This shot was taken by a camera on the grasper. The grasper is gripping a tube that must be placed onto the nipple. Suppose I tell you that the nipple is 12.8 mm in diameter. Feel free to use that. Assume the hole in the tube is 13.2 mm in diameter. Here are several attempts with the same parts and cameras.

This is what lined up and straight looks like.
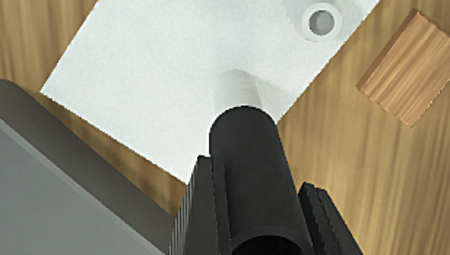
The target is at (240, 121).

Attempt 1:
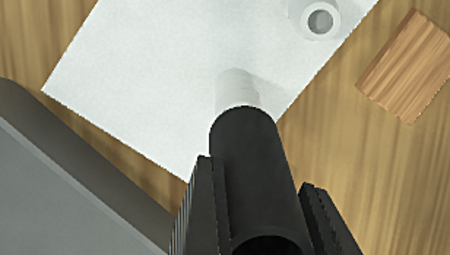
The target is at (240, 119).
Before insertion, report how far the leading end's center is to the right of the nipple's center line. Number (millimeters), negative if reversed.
0.0
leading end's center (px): (243, 137)

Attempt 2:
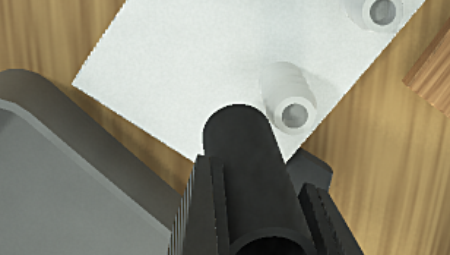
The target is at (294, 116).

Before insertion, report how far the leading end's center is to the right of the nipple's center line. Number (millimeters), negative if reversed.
-14.5
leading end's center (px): (237, 135)

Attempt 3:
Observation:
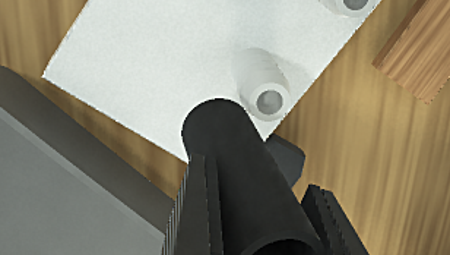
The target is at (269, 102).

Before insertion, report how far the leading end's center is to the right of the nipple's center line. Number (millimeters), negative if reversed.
-14.1
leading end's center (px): (216, 130)

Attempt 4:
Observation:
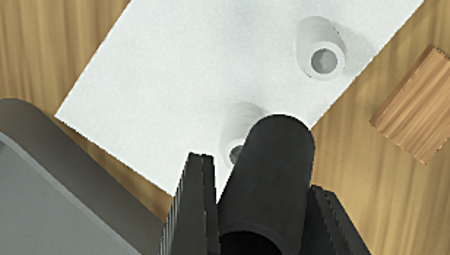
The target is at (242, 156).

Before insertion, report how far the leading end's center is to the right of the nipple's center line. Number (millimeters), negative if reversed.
9.6
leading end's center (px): (280, 146)

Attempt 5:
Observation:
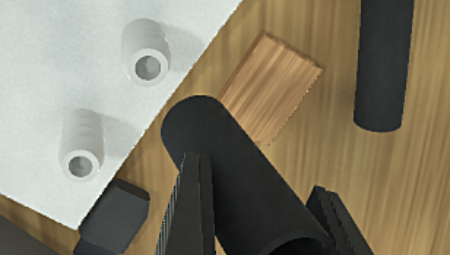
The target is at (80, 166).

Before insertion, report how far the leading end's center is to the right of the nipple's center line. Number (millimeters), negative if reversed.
29.1
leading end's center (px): (194, 127)

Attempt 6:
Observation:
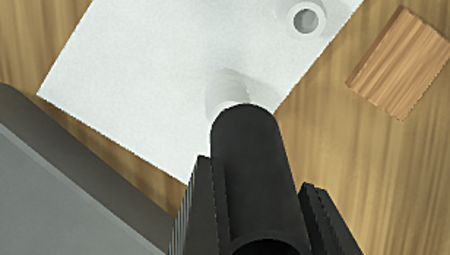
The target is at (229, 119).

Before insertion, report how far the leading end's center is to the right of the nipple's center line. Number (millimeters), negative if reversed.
3.1
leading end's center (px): (244, 135)

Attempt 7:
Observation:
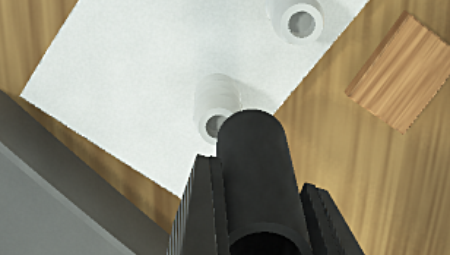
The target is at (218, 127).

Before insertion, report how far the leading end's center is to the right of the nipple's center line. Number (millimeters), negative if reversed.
7.5
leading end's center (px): (251, 141)
